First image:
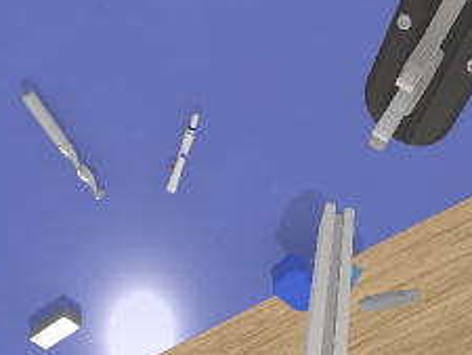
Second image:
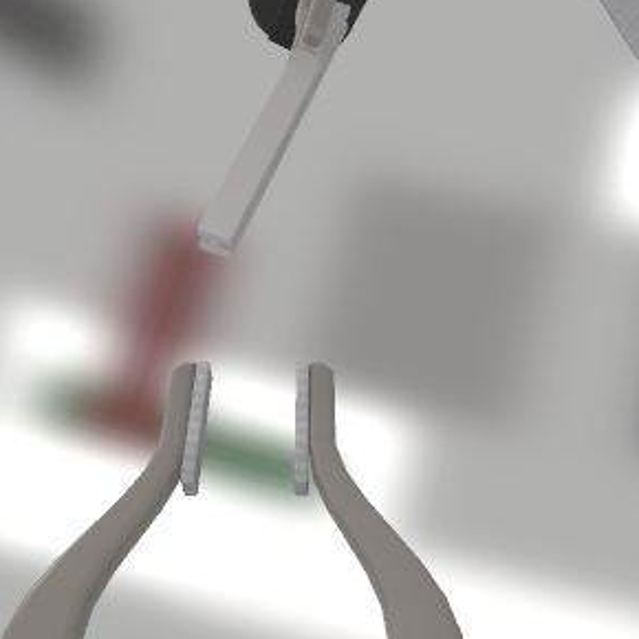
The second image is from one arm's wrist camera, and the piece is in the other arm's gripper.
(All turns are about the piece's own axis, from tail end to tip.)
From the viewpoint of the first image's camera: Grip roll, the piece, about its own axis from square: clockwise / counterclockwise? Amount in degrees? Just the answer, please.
17° clockwise
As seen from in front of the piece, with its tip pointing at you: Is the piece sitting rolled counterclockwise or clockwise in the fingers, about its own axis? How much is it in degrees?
17° counterclockwise
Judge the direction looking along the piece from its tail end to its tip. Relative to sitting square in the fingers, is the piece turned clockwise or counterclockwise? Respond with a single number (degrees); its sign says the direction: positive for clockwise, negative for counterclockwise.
17
